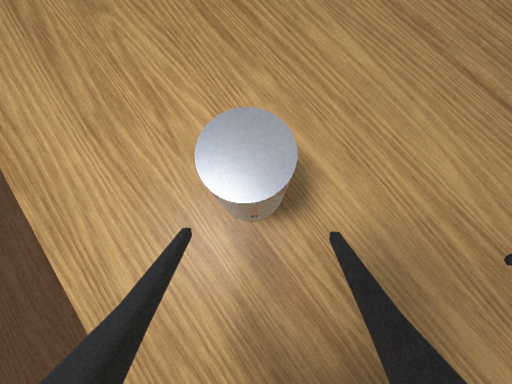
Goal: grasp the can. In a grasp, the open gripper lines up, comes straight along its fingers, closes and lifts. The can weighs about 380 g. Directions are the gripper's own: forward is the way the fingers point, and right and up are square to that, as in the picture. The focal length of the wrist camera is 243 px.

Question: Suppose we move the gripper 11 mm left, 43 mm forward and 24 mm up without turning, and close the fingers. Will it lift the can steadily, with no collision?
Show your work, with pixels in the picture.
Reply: Open fingertips: (189, 174) and (303, 176)
Their height above the table: 100 mm
Way in: clear.
The fingers overlap it by 15 mm from their tips.
Width at the pads: 69 mm
Once gripped, the pads press on it about 20° from head-on.
Weight: about 380 g
Center of mass: (249, 175)
The pads can hold that.
Answer: Yes.

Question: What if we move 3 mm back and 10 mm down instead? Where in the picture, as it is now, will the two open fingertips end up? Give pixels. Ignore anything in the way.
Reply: (191, 249) and (328, 252)

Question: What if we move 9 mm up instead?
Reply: (190, 219) and (331, 222)

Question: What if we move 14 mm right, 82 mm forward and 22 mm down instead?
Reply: (231, 208) and (319, 210)

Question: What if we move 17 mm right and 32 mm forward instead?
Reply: (225, 210) and (341, 213)

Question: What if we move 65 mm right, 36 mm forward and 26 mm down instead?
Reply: (288, 239) and (397, 242)

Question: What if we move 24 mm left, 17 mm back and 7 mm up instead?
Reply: (139, 237) and (294, 241)

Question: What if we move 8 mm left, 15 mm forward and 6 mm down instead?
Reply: (187, 228) and (311, 231)

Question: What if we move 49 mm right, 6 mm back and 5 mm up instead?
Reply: (271, 232) and (417, 236)
